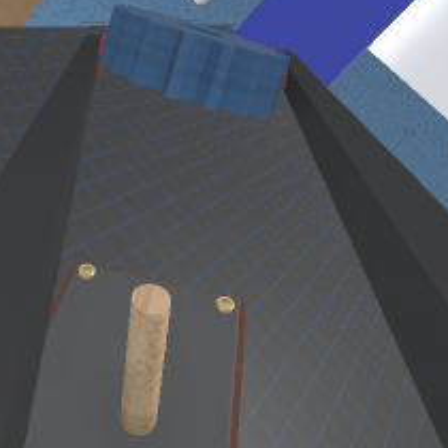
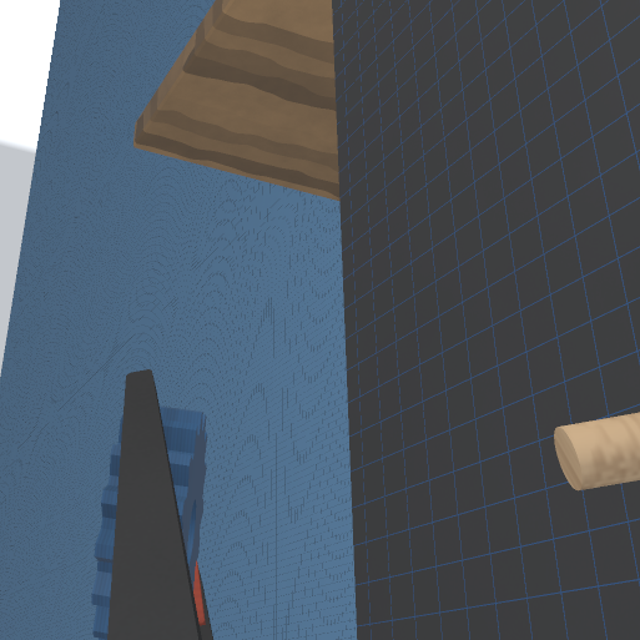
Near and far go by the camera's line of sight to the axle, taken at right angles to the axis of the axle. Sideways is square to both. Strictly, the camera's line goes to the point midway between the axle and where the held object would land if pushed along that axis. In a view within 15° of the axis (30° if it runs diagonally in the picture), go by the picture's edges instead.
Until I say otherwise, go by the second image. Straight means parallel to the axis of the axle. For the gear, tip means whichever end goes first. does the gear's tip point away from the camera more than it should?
no

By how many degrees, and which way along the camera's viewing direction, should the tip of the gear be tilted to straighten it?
2° away from the camera

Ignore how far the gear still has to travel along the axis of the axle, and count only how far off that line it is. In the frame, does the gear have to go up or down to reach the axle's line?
It has to go up in the frame.

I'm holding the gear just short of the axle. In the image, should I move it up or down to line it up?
up

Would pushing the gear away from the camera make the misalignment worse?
No

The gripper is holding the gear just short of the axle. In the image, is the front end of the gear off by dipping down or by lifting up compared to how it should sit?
down

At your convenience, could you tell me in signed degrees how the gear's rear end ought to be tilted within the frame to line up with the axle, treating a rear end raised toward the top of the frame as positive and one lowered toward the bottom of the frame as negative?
-18°

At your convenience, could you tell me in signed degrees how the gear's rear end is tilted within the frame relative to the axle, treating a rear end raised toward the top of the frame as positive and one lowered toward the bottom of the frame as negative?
+18°
